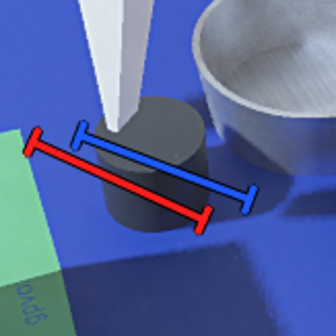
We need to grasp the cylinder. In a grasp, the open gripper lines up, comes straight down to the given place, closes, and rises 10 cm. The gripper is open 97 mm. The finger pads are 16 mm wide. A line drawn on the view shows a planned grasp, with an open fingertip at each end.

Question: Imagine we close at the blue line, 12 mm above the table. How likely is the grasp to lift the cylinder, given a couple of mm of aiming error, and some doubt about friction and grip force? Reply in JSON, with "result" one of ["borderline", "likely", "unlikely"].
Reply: {"result": "likely"}
